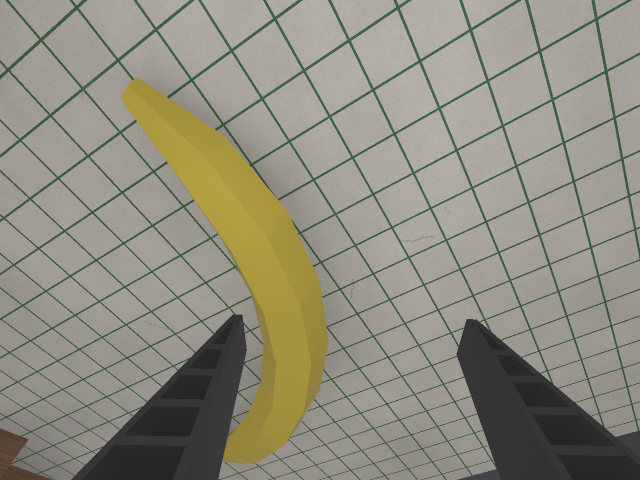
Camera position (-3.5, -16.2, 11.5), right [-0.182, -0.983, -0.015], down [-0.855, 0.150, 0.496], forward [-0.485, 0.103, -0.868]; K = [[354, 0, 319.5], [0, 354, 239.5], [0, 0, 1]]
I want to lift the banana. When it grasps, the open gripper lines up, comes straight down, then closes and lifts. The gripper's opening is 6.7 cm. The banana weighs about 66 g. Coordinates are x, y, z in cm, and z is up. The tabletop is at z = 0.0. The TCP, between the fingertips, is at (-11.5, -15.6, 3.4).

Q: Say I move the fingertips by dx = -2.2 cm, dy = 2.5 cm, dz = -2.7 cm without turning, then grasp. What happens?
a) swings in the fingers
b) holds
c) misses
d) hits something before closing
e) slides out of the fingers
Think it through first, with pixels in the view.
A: Open fingertips: (214, 332) and (376, 336)
Their height above the table: 0.8 cm
Way in: clear.
The fingers overlap it by 1.5 cm from their tips.
Width at the pads: 2.6 cm
Once gripped, the pads press on it head-on.
Weight: about 66 g
Center of mass: (268, 339), 1.1 cm horizontally from the middle of where it's gripped
The pads can hold that.
Answer: b
